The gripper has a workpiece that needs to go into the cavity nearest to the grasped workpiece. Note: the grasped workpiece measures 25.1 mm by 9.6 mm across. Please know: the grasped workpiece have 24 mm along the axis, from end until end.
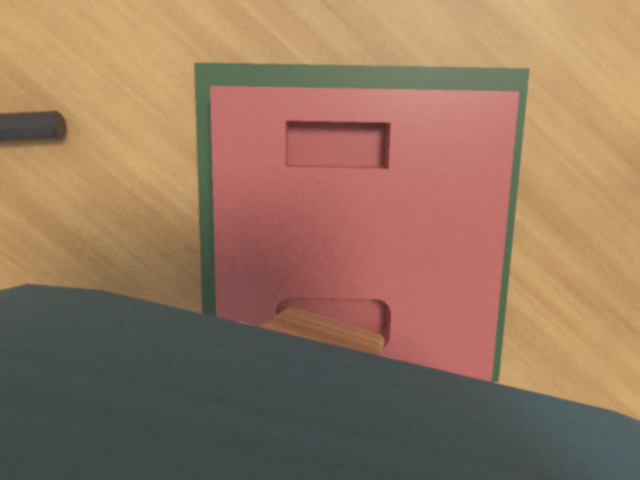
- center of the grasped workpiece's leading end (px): (330, 339)
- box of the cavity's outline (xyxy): [275, 297, 391, 351]
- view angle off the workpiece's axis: 17°
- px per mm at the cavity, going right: 3.8
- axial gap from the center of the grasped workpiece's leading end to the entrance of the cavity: 10.2 mm
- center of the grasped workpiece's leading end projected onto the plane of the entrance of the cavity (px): (329, 323)
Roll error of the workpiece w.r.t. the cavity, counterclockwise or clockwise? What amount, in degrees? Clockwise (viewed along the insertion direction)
clockwise, 13°
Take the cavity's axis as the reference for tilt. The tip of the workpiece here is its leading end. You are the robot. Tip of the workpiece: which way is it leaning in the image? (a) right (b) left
a
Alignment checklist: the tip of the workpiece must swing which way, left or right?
left
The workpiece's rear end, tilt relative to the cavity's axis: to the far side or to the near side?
near side
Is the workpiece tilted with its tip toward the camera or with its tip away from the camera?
It's tilted 10° with its tip away from the camera.
